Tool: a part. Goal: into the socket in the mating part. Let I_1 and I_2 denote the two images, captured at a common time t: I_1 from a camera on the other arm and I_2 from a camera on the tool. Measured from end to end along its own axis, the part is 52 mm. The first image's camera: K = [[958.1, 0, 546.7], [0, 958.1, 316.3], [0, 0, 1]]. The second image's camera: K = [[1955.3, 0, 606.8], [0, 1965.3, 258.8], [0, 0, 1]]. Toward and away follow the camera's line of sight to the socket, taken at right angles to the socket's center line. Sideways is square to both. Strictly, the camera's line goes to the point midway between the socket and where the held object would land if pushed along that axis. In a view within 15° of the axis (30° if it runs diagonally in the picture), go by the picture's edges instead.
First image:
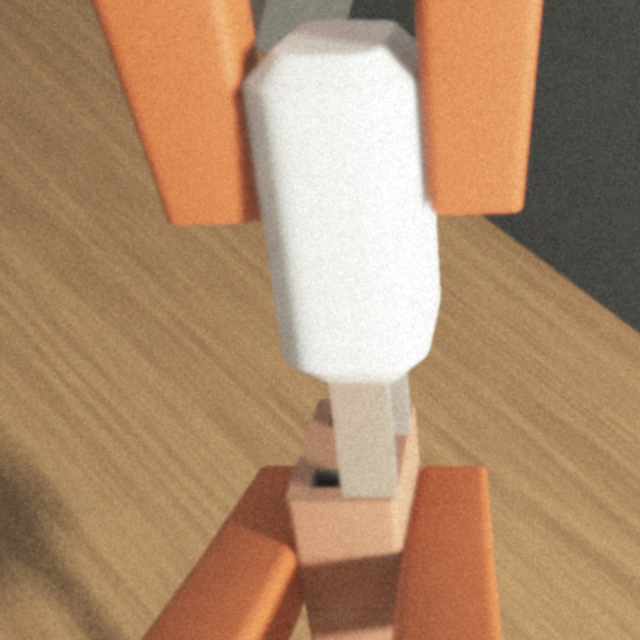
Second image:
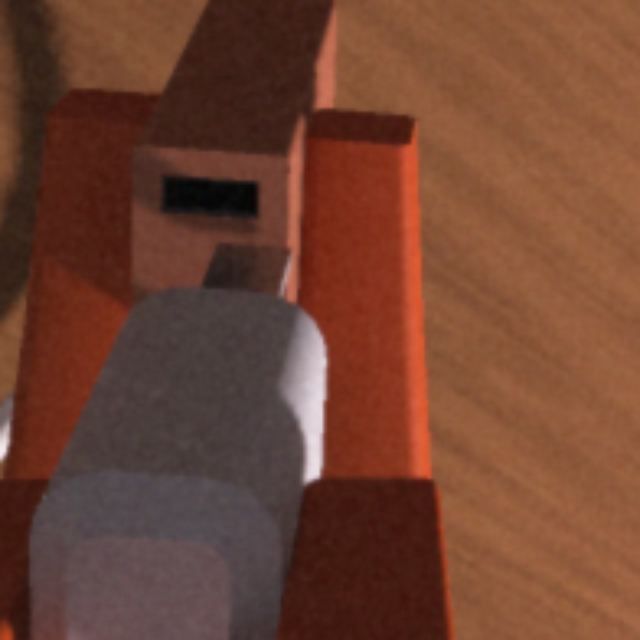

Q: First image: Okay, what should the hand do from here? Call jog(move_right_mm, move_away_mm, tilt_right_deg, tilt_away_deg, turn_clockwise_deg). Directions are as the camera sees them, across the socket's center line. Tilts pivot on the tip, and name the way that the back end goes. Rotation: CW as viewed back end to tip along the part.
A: jog(-2.8, 5.3, -1, -3, 0)
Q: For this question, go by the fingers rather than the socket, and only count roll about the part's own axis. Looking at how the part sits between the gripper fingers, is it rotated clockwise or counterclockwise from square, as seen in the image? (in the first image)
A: Clockwise
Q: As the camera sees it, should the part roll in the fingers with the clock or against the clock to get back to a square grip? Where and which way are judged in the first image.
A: against the clock
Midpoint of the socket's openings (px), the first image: (354, 446)
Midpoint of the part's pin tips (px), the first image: (379, 463)
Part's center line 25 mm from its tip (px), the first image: (361, 280)
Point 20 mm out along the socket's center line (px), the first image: (337, 311)
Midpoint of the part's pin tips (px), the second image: (253, 319)
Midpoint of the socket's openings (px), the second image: (210, 265)
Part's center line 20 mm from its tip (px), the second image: (220, 425)
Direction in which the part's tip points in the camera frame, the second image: [-0.04, -0.38, 0.93]
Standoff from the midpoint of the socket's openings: 0.9 mm
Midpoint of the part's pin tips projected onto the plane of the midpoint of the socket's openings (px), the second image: (254, 315)
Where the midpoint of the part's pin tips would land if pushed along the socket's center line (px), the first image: (379, 468)
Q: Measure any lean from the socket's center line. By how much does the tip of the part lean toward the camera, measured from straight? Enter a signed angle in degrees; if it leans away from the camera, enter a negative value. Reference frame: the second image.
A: -3°
